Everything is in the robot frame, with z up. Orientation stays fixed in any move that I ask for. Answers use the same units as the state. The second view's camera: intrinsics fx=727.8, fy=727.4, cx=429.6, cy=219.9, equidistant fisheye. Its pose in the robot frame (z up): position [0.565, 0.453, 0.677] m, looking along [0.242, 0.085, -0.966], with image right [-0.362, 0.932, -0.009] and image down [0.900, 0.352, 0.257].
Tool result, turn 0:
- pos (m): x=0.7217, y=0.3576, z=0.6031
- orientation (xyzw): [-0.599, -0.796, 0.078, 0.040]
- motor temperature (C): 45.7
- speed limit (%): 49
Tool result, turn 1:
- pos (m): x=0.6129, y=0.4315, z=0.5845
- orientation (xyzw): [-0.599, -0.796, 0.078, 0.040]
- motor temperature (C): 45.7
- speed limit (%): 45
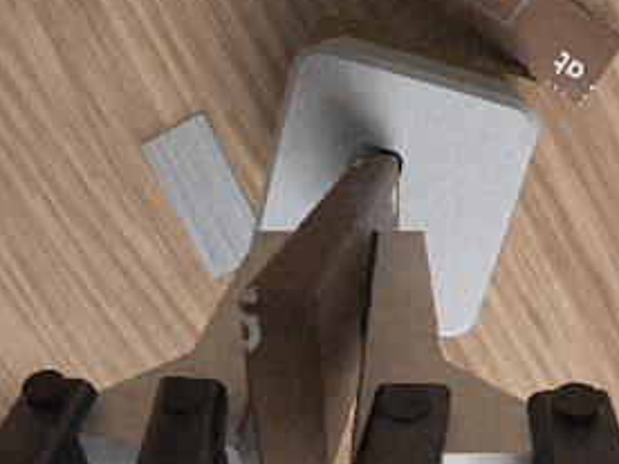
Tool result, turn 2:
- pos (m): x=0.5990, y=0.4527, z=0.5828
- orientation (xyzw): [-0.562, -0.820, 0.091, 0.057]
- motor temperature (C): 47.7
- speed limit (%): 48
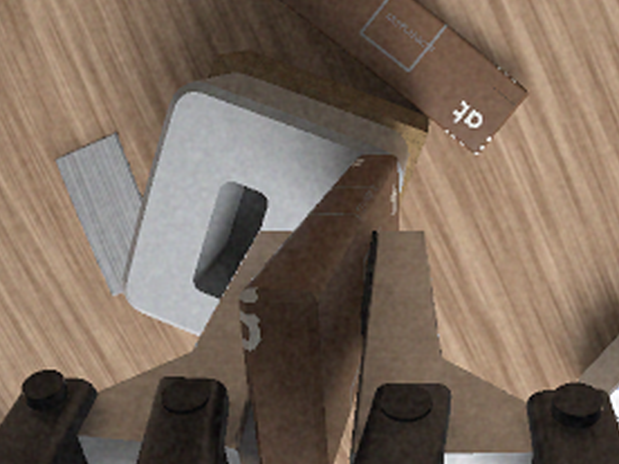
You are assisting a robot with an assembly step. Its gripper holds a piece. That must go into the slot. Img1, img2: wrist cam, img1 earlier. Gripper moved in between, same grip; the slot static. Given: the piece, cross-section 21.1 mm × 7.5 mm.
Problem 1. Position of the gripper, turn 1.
x=0.6129, y=0.4315, z=0.5845

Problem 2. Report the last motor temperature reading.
47.7 C
